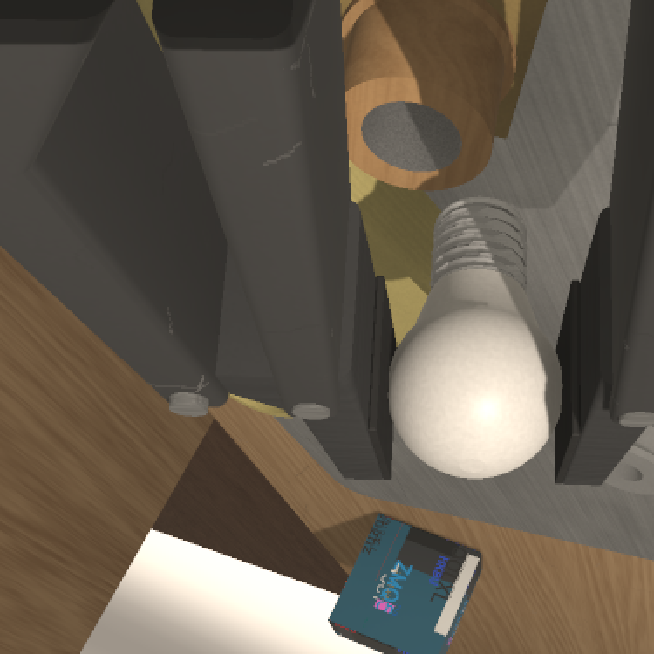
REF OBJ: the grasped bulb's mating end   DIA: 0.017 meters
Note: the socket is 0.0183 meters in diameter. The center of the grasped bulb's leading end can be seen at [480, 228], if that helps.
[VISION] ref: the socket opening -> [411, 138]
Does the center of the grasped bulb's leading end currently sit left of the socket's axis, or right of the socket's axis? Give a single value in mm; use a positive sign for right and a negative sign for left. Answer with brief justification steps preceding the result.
Leading end at [480, 228], socket at [411, 138]
Gap along the axis ≈ 13.8 mm
Pushed straight in, it lands at [490, 166]
Its miss has a component of 82.1 px right
Scale that way ≈ 5.5 px/mm
Offset = 82.1 / 5.5 = 14.9 mm
=> 14.9
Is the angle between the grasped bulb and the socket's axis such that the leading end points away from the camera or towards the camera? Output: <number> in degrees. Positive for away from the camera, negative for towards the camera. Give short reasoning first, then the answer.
If it were straight, the grasped bulb would be seen about 55° from end-on
It's seen about 46° from end-on
Its back end leans 55 - 46 = 9° towards the camera, so its leading end points away from the camera
=> 9
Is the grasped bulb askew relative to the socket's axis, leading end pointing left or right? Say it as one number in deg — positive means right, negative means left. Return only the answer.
-5
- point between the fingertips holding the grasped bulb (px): [474, 414]
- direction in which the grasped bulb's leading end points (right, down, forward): [0.04, -0.87, 0.48]
